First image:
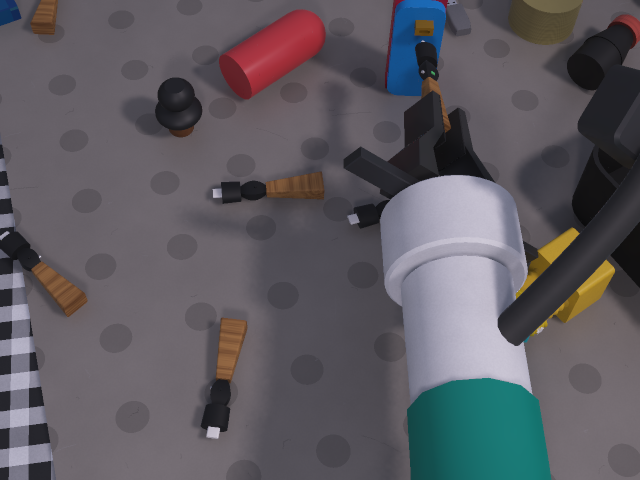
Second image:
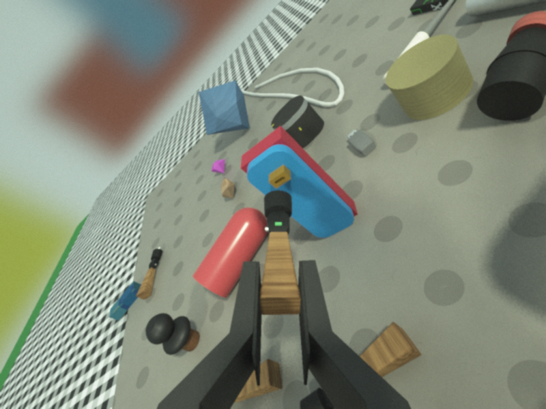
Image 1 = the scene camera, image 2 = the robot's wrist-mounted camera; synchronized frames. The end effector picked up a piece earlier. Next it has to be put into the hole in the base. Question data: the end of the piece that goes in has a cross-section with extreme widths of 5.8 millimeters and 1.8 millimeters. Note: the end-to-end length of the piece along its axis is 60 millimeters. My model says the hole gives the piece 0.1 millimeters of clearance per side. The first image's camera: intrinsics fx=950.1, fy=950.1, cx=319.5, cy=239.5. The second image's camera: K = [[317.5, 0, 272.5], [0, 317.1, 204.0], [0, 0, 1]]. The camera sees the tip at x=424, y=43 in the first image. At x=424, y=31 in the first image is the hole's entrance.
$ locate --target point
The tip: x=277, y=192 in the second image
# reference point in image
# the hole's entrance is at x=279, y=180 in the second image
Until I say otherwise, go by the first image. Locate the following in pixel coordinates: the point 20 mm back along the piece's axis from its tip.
x=428, y=70
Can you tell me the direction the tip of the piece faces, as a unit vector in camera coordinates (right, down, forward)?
[-0.02, -0.81, 0.59]
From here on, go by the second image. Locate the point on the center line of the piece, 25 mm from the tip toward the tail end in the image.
x=278, y=229
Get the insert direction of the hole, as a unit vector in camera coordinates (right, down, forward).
[-0.01, -0.70, 0.72]
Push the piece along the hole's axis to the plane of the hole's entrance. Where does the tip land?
x=277, y=178
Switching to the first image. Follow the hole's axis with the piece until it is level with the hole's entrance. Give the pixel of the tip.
x=424, y=29
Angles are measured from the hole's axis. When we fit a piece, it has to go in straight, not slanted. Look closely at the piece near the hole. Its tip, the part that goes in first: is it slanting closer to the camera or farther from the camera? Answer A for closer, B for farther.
B
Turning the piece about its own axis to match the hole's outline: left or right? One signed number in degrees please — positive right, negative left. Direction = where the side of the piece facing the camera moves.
-40
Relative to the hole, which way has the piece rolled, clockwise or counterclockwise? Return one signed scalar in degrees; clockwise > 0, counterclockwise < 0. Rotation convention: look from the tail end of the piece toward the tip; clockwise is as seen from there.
40
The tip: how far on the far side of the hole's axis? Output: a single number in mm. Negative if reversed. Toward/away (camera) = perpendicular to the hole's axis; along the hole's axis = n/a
-2
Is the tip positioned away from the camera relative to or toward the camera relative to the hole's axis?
toward
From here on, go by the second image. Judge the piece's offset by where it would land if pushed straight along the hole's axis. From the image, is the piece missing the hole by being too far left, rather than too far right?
Yes
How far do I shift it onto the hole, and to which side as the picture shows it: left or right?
1 mm to the right
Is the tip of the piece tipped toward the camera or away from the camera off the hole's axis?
away
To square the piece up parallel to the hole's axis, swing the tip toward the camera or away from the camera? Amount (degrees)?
5 degrees toward
